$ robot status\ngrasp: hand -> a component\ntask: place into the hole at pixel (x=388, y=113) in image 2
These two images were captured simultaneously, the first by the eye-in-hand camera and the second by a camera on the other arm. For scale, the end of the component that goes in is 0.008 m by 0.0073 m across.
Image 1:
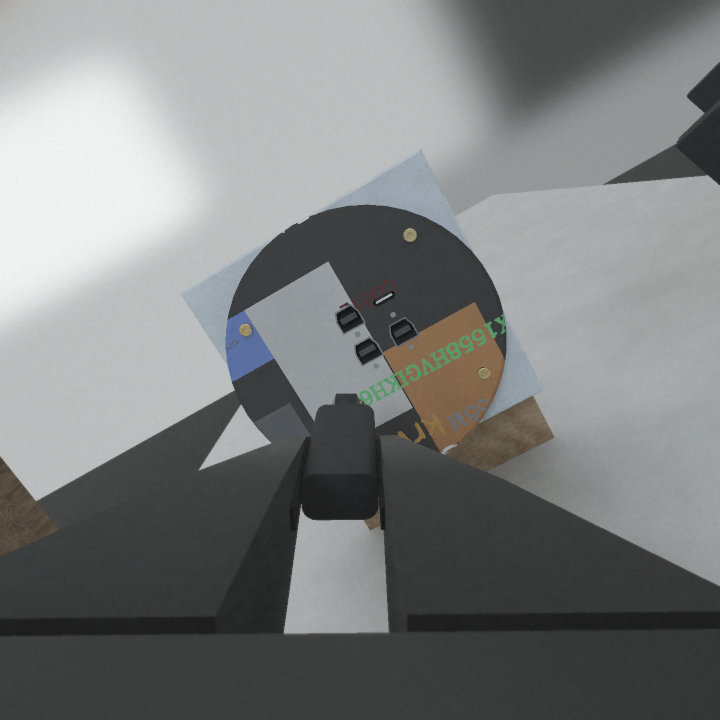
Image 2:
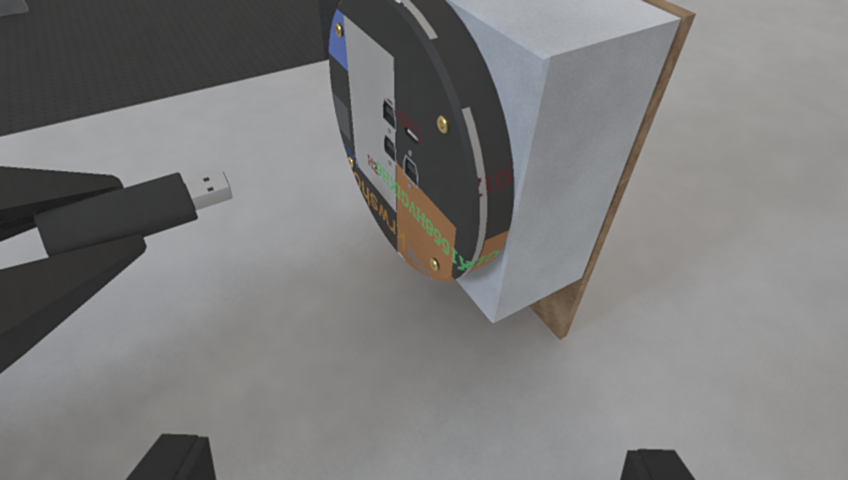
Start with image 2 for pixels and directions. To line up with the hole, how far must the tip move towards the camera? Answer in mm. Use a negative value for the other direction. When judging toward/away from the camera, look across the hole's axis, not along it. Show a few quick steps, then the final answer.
Tip at (227, 183), hole at (388, 113)
Gap along the axis ≈ 55.7 mm
Pushed straight in, it lands at (381, 135)
Its miss has a component of 13.6 px farther from the camera
Scale that way ≈ 1.09 px/mm
Offset = 13.6 / 1.09 = 12.5 mm
So: +12.5
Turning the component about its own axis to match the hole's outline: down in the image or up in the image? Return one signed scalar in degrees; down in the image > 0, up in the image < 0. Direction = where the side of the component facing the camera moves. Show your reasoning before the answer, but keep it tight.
Across its tip, its midline runs from (223, 172) to (232, 194)
Matched to the hole, that would run from (224, 176) to (231, 190)
So it's rolled about 29° down in the image
So: -29
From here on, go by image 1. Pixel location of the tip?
(346, 405)
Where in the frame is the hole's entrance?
(348, 318)
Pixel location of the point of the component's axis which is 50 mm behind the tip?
(340, 493)
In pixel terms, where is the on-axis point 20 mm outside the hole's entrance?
(347, 330)
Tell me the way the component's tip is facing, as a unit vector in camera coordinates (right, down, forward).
[0.00, -0.26, 0.97]
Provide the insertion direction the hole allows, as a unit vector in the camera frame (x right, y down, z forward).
[0.00, -0.26, 0.97]
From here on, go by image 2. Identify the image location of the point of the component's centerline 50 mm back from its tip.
(52, 238)
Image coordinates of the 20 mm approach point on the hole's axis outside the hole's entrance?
(334, 129)
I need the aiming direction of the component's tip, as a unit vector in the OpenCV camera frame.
[0.86, -0.35, 0.37]
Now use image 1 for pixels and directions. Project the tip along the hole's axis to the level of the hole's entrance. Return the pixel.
(350, 355)
